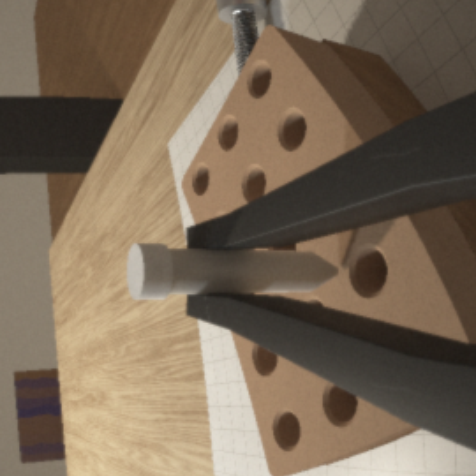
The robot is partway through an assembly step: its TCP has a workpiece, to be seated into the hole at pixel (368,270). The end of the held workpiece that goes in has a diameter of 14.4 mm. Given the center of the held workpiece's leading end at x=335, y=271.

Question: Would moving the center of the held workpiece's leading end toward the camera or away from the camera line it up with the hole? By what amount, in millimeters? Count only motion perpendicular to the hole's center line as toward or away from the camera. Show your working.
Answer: Tip at x=335, y=271, hole at x=368, y=270
Gap along the axis ≈ 2.6 mm
Pushed straight in, it lands at x=340, y=271
Its miss has a component of 28.0 px away from the camera
Scale that way ≈ 1.97 px/mm
Offset = 28.0 / 1.97 = 14.2 mm
Answer: Toward, 14.2 mm
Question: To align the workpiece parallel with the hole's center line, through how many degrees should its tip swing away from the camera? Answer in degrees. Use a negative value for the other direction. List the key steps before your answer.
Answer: Tip at x=335, y=271
50 mm back along its center line: x=221, y=271
If it were straight, that would be at x=228, y=271
The difference has a component of 8.5 px away from the camera
At about 1.7 px/mm, that's 8.5 / 1.7 = 5.0 mm
Its tail end leans asin(5.0 / 50) = 6° that way, so its tip points toward the camera
Answer: 6
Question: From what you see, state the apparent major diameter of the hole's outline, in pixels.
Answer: 45 px
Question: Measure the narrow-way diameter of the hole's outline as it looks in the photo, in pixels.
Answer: 33 px
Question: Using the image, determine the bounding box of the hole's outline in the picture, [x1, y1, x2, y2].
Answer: [352, 248, 384, 293]
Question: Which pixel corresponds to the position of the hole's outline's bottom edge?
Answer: x=367, y=293
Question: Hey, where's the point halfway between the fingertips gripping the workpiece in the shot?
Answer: x=212, y=271
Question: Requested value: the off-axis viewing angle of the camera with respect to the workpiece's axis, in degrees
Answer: 49 degrees
